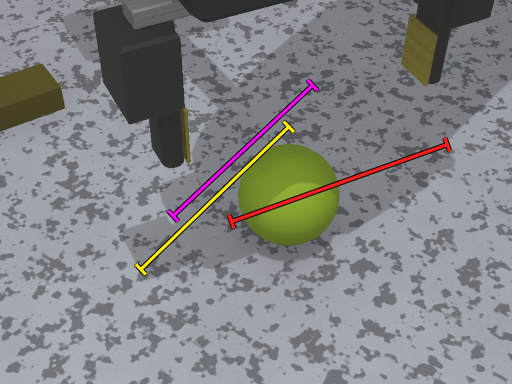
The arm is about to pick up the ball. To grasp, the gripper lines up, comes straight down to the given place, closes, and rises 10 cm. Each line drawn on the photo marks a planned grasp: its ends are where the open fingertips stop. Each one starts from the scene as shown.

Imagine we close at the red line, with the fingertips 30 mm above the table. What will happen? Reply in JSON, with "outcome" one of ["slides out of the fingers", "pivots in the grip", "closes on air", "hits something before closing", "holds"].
{"outcome": "slides out of the fingers"}

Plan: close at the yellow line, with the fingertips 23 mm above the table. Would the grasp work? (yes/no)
no
